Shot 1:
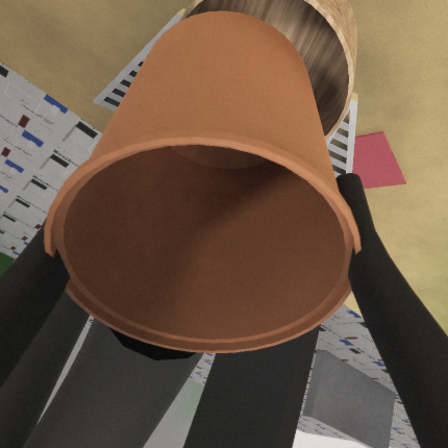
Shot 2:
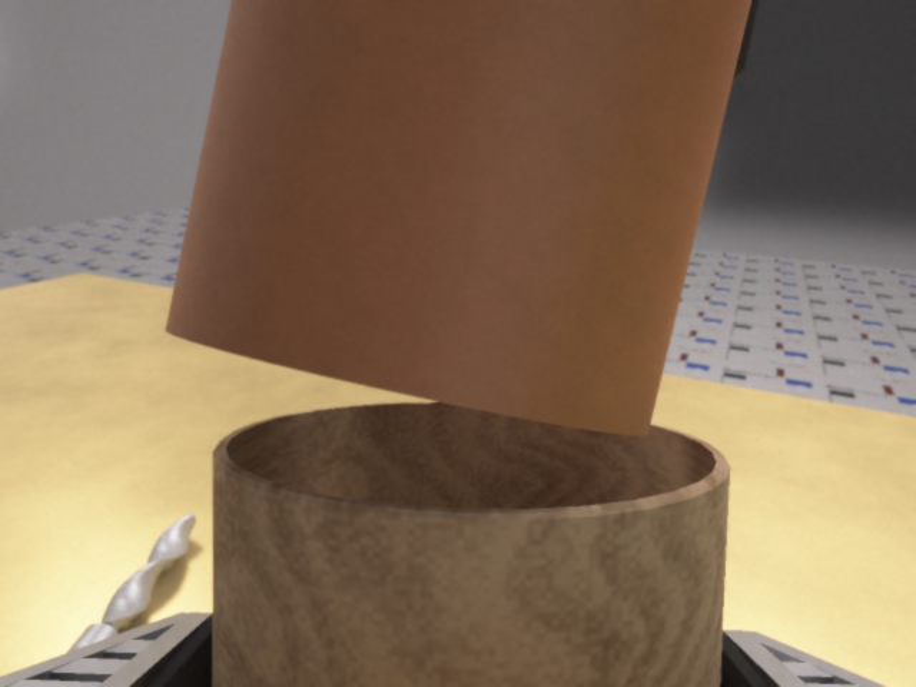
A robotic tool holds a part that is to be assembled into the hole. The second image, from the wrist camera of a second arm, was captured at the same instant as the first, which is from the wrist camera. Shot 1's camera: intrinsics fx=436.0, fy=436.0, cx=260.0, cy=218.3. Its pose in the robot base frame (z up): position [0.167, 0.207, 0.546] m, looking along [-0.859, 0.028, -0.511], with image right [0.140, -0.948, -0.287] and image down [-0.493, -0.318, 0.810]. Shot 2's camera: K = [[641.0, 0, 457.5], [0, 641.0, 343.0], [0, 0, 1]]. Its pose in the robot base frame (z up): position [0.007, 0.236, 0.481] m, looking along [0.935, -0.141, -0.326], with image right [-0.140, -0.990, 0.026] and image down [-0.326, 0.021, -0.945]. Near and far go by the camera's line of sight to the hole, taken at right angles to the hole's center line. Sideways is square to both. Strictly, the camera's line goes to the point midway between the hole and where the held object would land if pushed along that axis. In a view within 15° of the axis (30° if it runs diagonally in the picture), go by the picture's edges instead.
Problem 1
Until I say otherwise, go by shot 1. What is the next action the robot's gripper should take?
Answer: Swing the part's rear end 10 degrees left and 6 degrees away from the camera, pivoting on its leading end. Shift the part 5.8 mm right and 6.2 mm toward the camera. Then slide it straight in.
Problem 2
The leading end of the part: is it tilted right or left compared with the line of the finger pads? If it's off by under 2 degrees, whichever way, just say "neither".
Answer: neither
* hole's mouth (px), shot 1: (257, 83)
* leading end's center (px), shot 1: (226, 100)
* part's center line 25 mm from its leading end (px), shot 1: (220, 146)
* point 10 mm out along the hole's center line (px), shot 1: (250, 98)
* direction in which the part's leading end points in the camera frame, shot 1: [0.00, -0.67, 0.74]
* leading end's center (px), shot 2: (412, 379)
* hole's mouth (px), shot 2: (469, 436)
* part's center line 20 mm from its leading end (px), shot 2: (452, 200)
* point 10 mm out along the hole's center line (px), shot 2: (471, 352)
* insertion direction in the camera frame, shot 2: [-0.02, 1.00, 0.06]
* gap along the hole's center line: 7.3 mm
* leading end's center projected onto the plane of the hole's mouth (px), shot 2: (411, 445)
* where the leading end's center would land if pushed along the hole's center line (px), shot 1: (232, 89)
